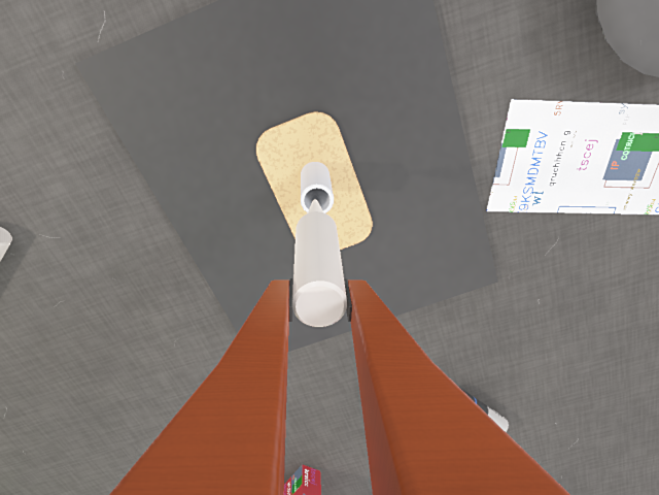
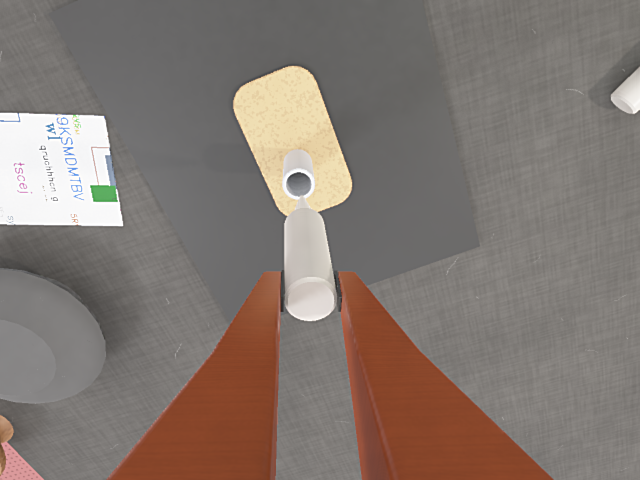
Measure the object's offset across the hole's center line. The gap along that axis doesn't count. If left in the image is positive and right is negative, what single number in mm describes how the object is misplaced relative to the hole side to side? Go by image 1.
+0.9 mm
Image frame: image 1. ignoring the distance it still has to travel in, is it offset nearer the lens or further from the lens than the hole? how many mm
nearer the lens, 3.0 mm
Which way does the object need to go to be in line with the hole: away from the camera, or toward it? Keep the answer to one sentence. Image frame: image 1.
It needs to go away from the camera.
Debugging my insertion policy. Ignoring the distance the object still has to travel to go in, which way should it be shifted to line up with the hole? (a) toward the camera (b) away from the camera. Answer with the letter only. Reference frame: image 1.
b
